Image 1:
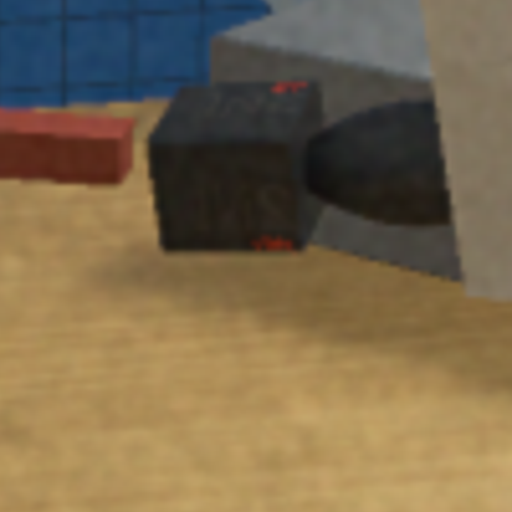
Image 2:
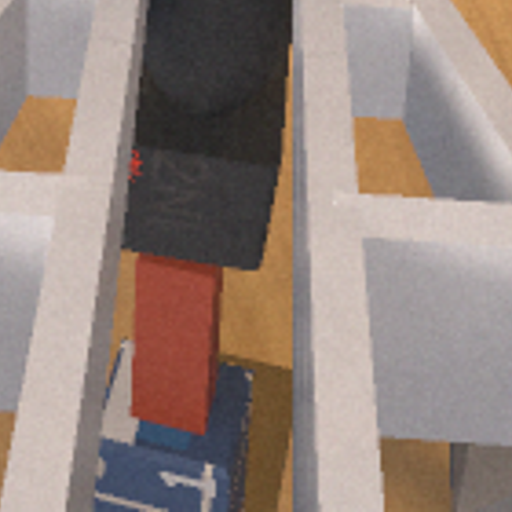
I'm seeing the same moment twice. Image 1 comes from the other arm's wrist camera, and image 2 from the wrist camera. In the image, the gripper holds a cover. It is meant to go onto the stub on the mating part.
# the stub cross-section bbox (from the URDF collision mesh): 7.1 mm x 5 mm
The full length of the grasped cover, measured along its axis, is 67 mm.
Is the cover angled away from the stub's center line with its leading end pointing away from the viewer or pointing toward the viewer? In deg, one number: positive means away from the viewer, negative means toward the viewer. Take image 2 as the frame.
8

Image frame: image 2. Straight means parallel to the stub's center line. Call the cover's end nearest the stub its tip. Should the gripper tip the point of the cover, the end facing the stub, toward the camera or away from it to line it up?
Toward the camera

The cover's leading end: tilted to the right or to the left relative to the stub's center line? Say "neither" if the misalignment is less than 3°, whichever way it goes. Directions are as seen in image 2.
left

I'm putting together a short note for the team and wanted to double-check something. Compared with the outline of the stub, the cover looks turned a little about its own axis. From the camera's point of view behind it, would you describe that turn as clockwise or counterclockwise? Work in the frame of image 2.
Counterclockwise

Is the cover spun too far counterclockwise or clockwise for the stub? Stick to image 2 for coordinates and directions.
Counterclockwise

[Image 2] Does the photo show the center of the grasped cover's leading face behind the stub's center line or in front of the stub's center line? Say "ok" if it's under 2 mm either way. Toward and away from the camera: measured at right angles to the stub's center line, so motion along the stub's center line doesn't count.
ok

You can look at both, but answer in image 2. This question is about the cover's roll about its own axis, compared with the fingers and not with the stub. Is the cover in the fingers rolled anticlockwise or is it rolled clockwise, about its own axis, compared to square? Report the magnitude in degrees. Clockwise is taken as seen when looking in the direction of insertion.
clockwise, 3°
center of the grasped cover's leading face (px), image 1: (171, 167)
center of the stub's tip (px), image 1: (127, 152)
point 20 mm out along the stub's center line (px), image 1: (332, 167)
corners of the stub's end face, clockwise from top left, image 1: (134, 118), (133, 165), (119, 188), (120, 139)
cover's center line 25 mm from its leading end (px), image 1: (427, 162)
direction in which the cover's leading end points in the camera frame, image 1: [-0.93, 0.01, 0.37]
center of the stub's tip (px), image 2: (181, 245)
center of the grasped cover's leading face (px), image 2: (186, 196)
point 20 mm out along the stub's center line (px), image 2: (190, 66)
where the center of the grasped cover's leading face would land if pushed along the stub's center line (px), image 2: (185, 234)
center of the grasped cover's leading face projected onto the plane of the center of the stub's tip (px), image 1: (126, 164)

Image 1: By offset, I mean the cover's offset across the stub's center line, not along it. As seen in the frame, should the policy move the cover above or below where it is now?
Above

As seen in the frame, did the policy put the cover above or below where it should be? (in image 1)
Below
